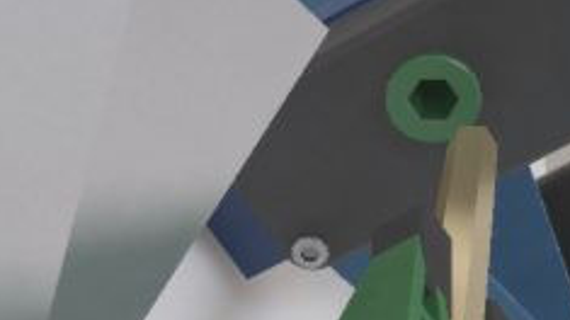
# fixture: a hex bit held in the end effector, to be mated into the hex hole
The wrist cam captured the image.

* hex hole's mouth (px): x=433, y=101
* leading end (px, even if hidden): x=472, y=144
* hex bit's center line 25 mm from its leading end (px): x=464, y=206
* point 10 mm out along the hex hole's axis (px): x=432, y=127
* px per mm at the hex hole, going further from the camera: 5.5
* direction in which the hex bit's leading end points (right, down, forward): [0.07, -0.29, 0.95]
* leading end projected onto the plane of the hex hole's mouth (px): x=472, y=124

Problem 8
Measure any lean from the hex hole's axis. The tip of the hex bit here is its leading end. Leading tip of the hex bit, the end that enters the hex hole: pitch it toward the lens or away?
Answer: Toward the lens

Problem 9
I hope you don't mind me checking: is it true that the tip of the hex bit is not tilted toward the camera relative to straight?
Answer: Yes

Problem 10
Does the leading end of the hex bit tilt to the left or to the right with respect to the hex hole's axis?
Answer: right

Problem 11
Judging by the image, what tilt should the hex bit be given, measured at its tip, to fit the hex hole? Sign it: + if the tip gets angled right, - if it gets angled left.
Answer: -4°

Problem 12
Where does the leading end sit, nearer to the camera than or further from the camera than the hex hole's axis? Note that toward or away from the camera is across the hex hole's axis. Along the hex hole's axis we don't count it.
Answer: further

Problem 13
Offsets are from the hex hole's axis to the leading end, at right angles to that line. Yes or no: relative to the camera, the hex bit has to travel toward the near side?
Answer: Yes

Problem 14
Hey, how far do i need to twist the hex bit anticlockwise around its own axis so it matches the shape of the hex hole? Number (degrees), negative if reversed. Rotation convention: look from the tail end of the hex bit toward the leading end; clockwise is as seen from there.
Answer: -1

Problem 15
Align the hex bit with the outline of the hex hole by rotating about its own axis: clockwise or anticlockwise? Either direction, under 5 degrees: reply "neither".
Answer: neither
